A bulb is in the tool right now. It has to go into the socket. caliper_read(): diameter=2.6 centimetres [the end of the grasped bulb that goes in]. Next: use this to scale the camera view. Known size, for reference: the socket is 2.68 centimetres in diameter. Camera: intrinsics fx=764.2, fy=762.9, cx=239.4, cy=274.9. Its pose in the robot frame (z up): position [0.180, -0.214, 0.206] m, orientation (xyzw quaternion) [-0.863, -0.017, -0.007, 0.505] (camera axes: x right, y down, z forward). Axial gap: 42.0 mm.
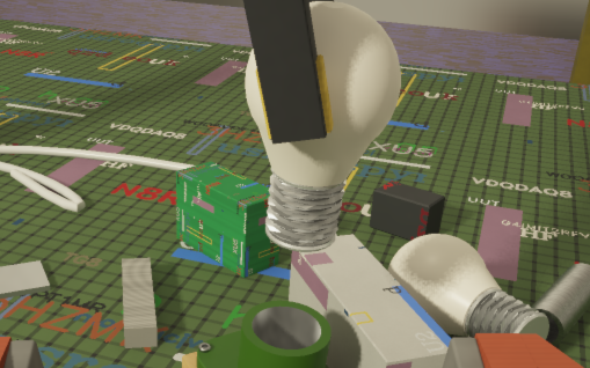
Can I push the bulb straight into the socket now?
Yes. It's lined up and straight, so slide it straight in.
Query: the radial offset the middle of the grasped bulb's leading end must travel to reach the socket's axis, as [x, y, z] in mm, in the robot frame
[-0.1, -0.2, 0.0]
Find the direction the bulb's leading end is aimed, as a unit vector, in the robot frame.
[-0.05, 0.09, -0.99]
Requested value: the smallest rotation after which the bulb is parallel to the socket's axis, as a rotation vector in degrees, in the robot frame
[0, 0, 0]
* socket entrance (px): (286, 327)
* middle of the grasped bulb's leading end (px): (300, 234)
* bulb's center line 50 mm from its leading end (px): (319, 100)
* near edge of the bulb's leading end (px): (297, 251)
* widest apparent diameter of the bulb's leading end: 67 px
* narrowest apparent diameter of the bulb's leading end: 34 px
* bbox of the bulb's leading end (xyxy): [267, 217, 333, 252]
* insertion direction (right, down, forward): [-0.08, 0.82, 0.56]
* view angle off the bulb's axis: 58.9°
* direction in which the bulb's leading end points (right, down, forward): [-0.08, 0.82, 0.57]
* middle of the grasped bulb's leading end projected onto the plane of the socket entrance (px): (286, 326)
